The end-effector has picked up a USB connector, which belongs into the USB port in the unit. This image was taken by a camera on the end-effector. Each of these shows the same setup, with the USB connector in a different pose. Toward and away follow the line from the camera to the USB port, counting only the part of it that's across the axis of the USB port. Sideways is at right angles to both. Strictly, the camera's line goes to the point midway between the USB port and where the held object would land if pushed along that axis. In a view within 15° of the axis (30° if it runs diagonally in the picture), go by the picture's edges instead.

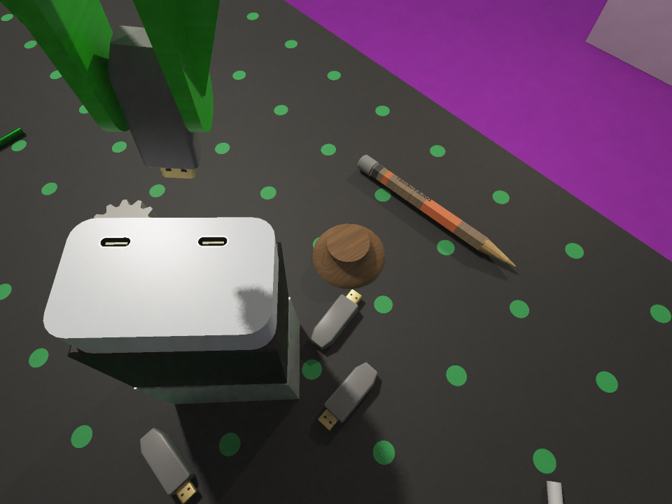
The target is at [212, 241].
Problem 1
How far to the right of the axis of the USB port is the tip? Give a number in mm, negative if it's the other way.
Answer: -0.9

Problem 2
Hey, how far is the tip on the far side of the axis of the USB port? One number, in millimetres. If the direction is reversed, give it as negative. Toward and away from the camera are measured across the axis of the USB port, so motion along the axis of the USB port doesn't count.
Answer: 3.6

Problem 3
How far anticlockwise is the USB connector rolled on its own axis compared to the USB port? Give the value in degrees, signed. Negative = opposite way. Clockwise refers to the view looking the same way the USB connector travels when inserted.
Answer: 0

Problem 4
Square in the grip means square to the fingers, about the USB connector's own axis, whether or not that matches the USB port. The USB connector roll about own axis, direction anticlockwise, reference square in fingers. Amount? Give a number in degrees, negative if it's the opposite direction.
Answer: 0

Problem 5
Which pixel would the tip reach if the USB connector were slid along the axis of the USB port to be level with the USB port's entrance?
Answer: [206, 233]

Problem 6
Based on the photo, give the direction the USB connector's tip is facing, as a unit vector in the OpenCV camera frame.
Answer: [-0.13, 0.49, 0.86]

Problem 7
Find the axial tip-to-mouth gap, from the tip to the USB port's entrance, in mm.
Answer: 29.8 mm

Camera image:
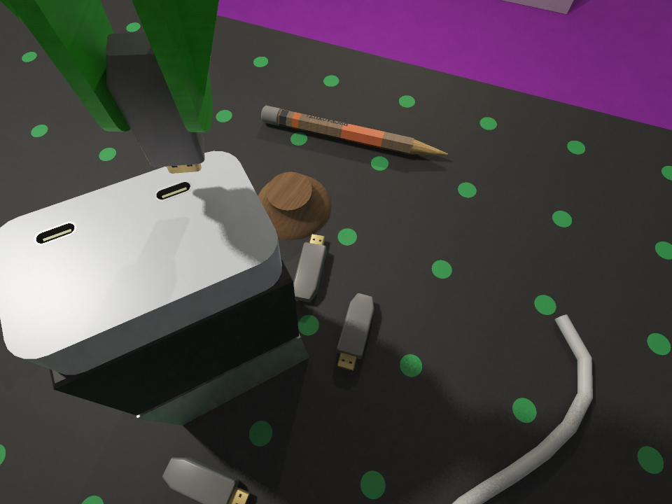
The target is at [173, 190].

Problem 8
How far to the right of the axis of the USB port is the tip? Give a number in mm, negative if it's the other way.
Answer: 5.0

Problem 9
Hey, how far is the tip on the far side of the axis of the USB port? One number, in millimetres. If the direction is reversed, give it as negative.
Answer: 0.1

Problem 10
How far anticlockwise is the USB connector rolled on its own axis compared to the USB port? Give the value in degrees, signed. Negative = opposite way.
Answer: -19

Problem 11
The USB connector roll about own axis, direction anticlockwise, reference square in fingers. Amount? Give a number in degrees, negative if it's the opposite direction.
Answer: 7

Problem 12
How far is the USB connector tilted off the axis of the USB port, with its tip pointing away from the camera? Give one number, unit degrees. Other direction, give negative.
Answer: 5

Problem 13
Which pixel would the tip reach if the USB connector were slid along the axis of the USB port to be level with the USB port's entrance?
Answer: [191, 183]

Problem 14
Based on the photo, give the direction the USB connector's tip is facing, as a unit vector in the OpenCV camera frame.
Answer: [-0.09, 0.40, 0.91]

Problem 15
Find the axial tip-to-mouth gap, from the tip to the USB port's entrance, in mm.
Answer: 6.2 mm

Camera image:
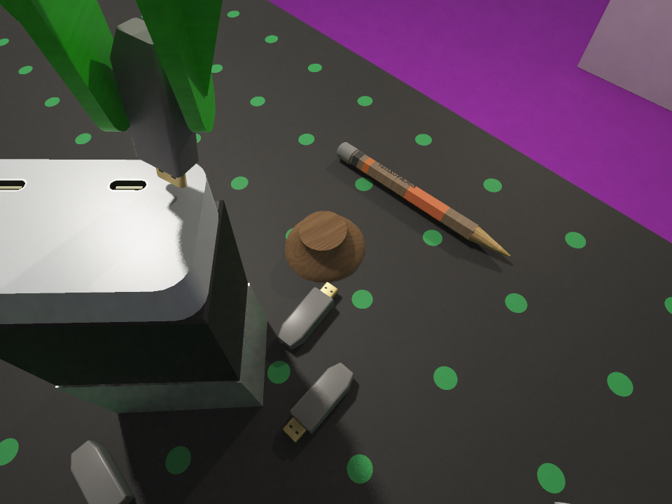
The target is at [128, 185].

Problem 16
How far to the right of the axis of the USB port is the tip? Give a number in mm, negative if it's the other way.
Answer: 10.1

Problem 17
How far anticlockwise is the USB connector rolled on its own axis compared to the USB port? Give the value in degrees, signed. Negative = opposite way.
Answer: -28

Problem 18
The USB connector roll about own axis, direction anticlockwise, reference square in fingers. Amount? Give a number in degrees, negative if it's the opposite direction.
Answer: -28

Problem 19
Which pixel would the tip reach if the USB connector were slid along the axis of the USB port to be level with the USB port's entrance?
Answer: [174, 186]

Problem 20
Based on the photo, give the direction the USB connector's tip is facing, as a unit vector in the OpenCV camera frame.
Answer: [-0.18, 0.57, 0.80]

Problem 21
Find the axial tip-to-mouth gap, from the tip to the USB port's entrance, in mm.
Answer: 2.3 mm

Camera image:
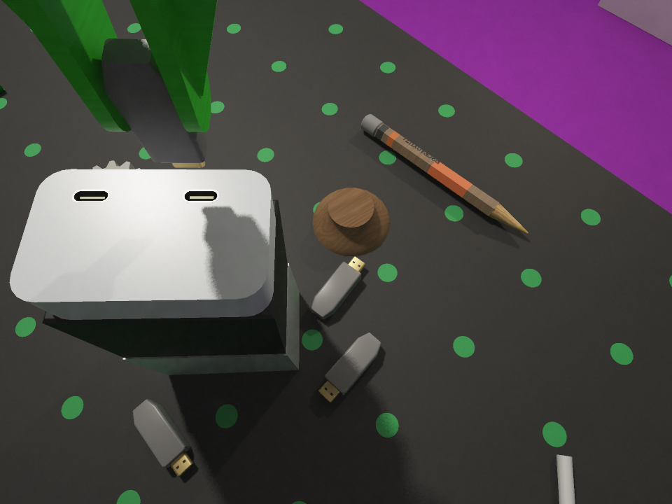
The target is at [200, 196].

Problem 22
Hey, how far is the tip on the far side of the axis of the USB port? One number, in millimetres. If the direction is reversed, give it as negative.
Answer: 2.9

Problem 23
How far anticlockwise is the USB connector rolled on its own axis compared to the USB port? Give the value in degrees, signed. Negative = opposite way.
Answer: 0

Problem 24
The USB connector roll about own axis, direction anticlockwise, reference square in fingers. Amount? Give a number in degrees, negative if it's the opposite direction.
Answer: 0

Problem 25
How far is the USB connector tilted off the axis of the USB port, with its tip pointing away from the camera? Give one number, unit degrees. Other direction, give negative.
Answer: 5

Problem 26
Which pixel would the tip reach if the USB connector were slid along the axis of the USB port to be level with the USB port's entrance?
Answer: [199, 187]

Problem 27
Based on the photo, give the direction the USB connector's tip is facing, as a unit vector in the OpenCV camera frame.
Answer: [-0.05, 0.32, 0.95]

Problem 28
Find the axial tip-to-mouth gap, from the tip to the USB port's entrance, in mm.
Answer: 11.0 mm

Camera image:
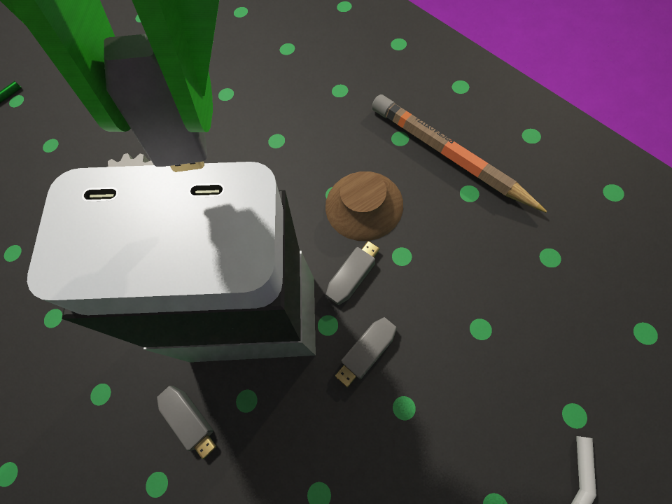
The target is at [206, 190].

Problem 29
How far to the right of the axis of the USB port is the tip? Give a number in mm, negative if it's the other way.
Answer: -1.0

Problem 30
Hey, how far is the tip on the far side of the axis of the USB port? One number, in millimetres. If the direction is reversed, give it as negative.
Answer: 1.5

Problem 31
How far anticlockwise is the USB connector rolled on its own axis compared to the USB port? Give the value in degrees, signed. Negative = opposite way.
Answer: 9

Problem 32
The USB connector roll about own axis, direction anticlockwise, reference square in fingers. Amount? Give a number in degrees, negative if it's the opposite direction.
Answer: 10

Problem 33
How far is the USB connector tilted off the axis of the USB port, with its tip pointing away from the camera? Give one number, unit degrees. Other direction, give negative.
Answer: 2

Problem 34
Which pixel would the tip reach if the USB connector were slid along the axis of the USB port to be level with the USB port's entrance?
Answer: [201, 187]

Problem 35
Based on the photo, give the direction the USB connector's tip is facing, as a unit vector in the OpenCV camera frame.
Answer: [-0.06, 0.36, 0.93]

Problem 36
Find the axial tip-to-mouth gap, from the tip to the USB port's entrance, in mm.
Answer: 10.7 mm

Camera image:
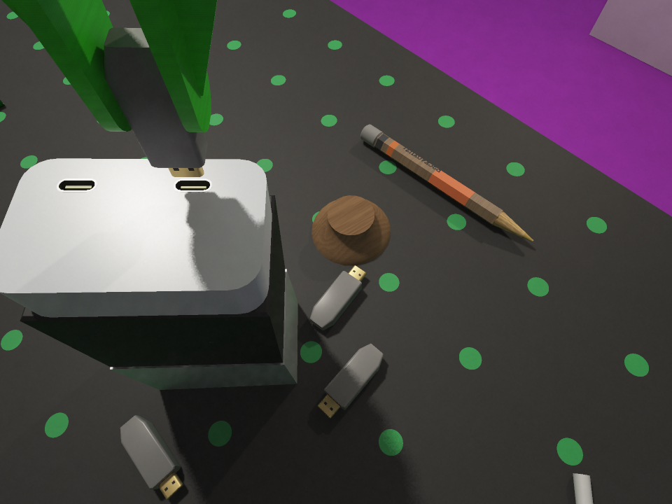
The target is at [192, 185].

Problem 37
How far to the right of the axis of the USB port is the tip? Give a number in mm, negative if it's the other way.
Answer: 0.0

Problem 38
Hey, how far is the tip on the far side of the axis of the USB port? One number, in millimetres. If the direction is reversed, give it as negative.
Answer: 0.0

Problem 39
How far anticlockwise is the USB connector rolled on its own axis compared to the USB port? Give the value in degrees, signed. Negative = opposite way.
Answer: 0

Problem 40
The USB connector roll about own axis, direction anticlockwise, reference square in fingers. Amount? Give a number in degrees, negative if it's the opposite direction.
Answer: 0

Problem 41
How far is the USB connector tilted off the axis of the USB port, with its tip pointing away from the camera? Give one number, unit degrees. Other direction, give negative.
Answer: 0

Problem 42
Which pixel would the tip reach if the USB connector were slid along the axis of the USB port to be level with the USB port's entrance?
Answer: [192, 185]

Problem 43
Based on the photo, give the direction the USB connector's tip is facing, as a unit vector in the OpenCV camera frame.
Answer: [-0.05, 0.47, 0.88]

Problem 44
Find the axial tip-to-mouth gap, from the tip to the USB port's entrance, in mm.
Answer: 4.9 mm

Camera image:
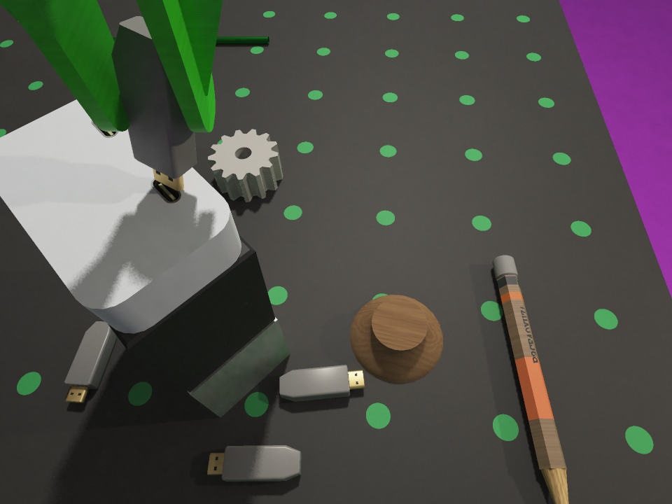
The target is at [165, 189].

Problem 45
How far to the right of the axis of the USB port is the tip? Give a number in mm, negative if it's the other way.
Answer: 1.4

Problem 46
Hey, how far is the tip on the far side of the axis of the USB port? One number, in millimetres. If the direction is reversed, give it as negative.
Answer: 0.5

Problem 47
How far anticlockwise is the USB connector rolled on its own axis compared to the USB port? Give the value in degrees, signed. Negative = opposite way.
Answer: 19

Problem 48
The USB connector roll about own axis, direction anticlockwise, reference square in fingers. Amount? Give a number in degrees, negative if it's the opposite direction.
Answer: -28

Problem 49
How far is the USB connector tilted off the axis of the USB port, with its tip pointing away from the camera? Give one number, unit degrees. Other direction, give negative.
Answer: -3

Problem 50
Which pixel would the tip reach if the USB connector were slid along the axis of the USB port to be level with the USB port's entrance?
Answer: [170, 185]

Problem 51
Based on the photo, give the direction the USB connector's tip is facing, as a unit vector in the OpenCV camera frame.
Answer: [-0.20, 0.62, 0.76]

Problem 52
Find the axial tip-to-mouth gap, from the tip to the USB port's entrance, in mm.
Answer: 1.1 mm

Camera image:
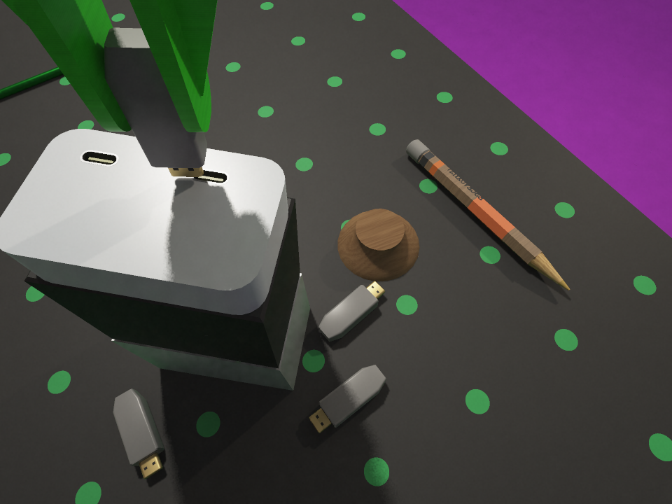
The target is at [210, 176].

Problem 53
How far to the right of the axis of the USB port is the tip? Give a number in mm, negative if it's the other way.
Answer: -5.0

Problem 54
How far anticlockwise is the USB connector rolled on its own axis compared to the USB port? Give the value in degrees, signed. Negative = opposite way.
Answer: 11

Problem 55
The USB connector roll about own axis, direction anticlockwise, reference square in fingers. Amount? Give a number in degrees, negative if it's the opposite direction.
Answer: 0

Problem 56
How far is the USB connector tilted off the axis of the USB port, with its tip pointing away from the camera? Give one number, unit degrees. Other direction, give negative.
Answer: 0

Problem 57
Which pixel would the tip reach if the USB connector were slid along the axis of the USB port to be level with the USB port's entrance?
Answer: [189, 177]

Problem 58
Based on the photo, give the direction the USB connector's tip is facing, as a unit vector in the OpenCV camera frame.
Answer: [-0.05, 0.47, 0.88]

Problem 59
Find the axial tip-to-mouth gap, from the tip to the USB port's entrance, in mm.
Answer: 1.6 mm
